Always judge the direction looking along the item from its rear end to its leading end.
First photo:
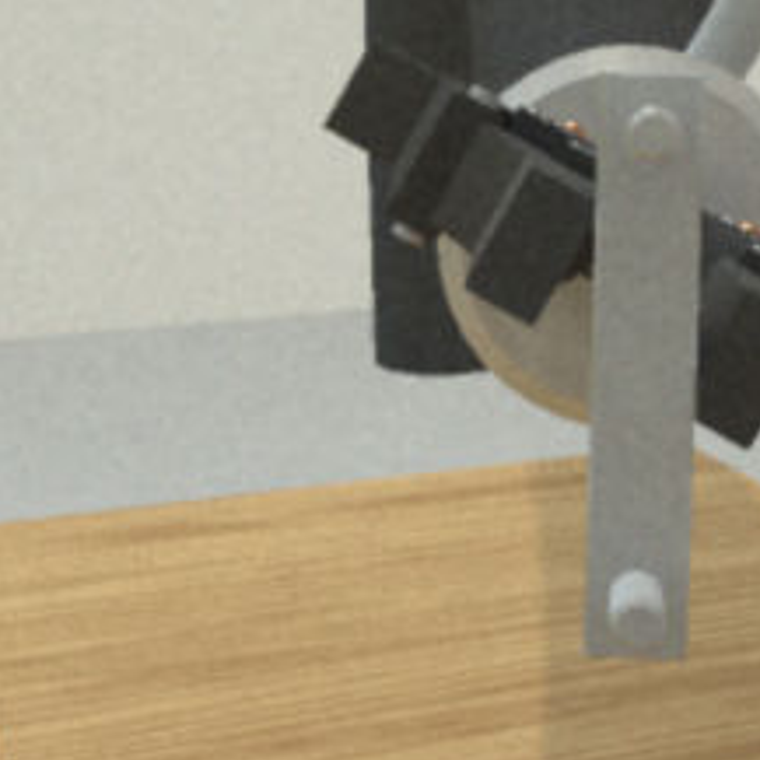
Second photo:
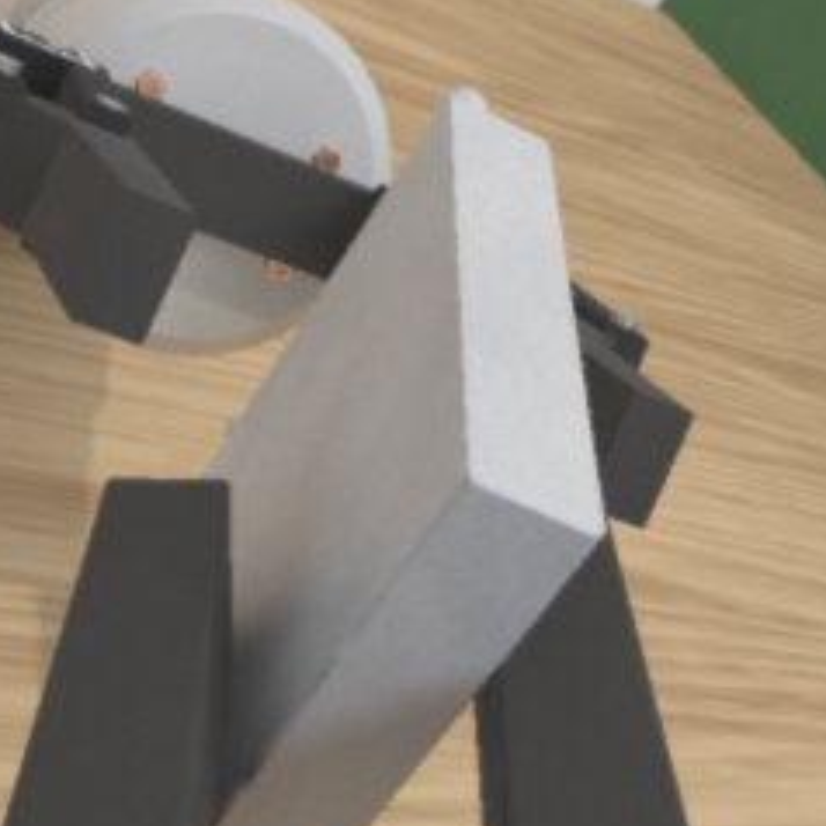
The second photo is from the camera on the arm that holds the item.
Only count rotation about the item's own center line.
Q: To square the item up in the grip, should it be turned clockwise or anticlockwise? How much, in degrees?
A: 28° anticlockwise
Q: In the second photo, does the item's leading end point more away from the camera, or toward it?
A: Away
